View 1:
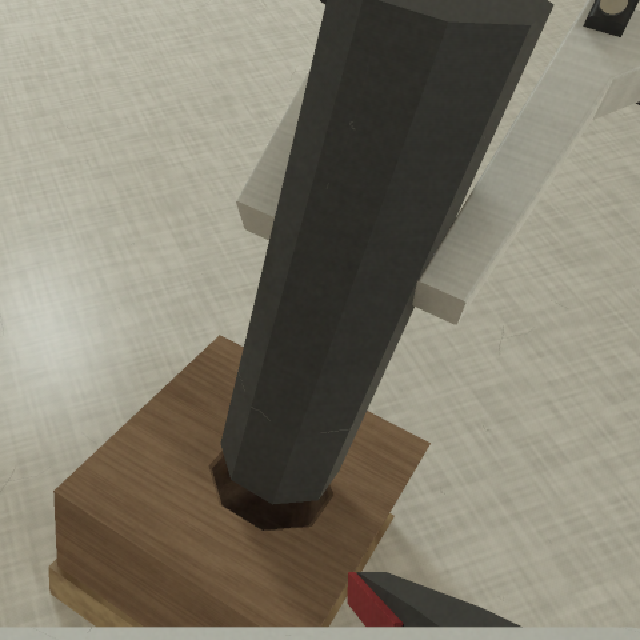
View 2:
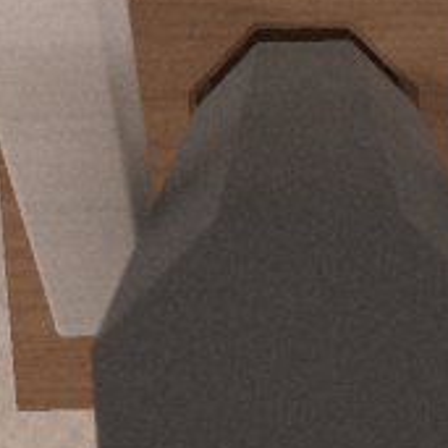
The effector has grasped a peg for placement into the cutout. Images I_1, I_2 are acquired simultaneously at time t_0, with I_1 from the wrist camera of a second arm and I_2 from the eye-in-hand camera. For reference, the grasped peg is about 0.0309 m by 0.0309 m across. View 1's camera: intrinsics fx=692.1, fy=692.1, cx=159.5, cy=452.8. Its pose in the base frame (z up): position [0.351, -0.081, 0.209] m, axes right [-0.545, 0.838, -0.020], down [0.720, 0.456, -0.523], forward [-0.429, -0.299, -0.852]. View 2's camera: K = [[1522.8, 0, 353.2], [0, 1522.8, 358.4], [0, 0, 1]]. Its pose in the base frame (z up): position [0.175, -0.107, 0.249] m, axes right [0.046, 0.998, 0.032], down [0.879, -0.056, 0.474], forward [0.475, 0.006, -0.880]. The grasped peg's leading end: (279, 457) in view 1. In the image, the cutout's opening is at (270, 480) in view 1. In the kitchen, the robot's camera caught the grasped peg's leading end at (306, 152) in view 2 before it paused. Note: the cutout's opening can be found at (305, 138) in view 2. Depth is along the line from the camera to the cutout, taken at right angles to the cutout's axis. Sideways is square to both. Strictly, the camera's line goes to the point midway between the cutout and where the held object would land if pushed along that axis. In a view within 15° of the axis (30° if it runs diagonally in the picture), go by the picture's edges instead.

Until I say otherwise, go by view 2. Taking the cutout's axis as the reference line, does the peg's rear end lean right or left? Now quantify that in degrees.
Right, 0.2 degrees

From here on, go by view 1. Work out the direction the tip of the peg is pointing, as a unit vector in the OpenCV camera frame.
[-0.09, 0.64, 0.76]

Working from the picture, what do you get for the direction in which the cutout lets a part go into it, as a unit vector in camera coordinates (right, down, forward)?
[-0.09, 0.64, 0.76]

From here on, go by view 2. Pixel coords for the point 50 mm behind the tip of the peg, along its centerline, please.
(308, 231)

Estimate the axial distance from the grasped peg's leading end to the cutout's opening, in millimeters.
10.7 mm

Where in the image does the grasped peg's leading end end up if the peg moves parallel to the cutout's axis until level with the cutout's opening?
(306, 139)

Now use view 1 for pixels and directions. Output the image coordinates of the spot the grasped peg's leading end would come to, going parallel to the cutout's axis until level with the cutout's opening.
(271, 480)
